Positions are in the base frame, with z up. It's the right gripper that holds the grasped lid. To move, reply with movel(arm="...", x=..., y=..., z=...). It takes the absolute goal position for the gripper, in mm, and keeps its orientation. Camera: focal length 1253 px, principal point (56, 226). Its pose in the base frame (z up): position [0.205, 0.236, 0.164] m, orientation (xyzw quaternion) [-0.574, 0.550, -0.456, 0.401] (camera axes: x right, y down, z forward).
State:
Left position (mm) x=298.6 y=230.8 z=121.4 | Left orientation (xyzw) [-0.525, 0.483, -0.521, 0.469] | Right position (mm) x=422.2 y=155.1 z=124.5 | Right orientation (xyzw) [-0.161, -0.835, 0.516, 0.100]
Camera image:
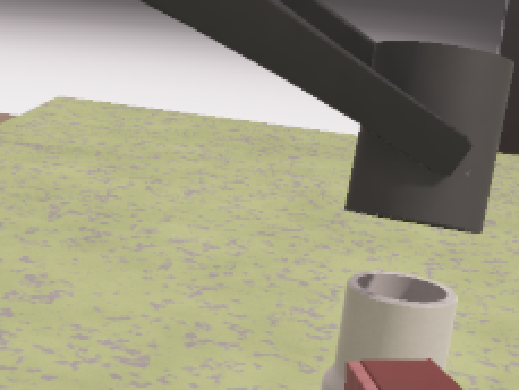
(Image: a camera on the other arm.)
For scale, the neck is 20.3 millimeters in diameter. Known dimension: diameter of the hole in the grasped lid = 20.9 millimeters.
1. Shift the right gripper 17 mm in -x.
movel(arm="right", x=405.2, y=155.1, z=124.5)
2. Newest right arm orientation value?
[-0.161, -0.835, 0.516, 0.100]
